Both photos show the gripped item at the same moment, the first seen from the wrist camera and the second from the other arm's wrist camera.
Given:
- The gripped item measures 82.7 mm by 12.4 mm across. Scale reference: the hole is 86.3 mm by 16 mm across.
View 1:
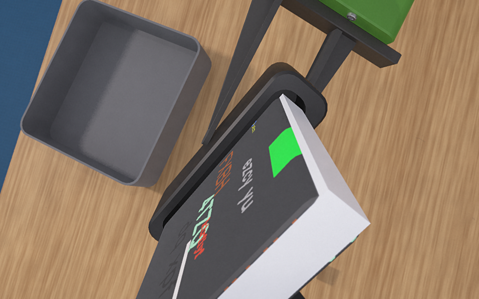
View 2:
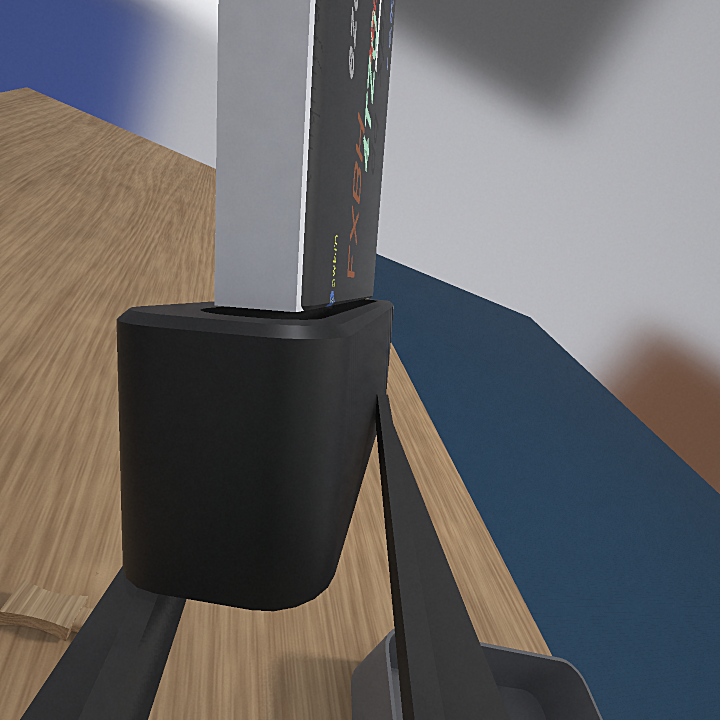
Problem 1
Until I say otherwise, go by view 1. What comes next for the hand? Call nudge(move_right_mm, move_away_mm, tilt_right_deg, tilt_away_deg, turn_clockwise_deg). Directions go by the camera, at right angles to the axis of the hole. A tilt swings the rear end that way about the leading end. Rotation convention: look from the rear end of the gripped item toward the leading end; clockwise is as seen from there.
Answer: nudge(0.8, -1.2, 0, 0, 0)
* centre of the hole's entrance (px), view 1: (229, 171)
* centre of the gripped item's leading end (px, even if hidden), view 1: (227, 174)
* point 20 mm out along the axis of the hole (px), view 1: (227, 192)
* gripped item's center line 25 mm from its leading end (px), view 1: (223, 202)
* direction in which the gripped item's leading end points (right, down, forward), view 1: [0.02, -0.33, 0.94]
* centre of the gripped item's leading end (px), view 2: (326, 299)
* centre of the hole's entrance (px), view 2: (324, 303)
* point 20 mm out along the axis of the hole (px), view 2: (330, 205)
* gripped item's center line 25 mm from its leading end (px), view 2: (333, 177)
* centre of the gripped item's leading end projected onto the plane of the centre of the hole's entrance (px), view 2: (326, 303)
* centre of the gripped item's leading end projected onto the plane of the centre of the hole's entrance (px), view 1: (227, 174)
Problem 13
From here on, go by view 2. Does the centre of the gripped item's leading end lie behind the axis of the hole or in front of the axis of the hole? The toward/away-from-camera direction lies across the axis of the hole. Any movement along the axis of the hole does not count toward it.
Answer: behind
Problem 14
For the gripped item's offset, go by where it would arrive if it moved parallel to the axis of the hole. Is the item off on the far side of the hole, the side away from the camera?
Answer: Yes
